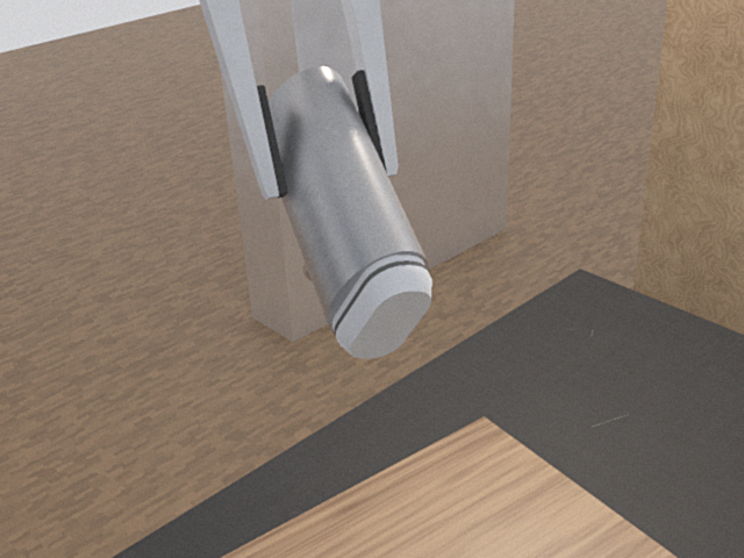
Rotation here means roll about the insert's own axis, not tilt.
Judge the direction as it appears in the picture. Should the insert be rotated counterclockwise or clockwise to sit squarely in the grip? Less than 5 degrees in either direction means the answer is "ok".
counterclockwise

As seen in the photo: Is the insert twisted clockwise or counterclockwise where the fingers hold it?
clockwise

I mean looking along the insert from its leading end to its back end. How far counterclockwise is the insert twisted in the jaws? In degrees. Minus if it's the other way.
-21
